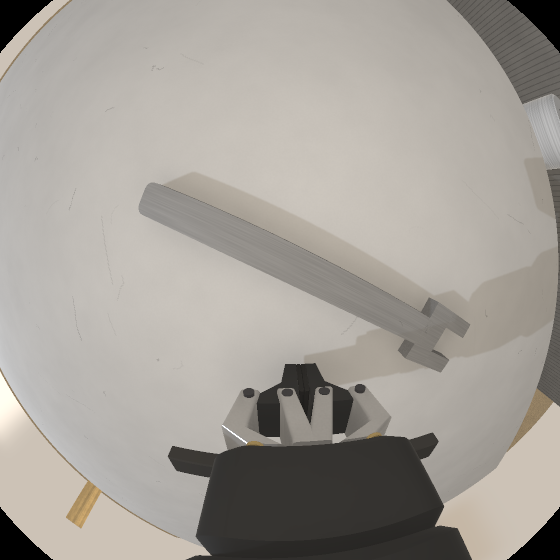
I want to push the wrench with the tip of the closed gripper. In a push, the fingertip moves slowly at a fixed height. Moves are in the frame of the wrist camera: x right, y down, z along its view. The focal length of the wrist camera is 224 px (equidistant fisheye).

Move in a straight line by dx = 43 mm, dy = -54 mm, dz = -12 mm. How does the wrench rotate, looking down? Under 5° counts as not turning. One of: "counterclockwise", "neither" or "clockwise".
counterclockwise

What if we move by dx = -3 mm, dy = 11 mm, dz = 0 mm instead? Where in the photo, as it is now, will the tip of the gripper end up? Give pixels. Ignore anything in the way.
(293, 398)
